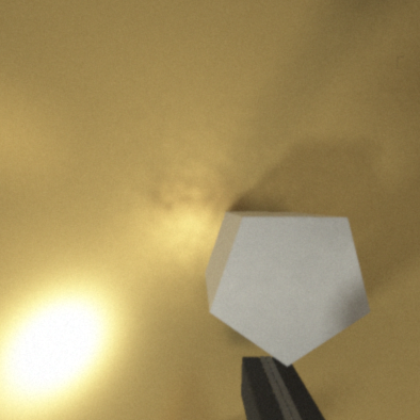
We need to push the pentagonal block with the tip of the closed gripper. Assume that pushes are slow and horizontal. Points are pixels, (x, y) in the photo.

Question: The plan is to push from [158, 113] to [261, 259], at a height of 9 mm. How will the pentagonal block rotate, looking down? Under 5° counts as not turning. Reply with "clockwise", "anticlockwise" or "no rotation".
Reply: no rotation
